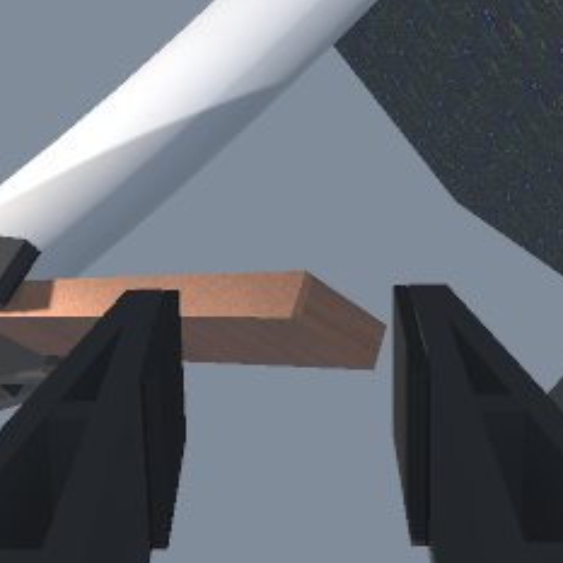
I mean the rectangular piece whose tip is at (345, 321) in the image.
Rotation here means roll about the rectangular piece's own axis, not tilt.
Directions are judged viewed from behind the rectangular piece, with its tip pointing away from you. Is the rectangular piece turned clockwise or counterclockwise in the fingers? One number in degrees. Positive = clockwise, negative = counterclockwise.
+11
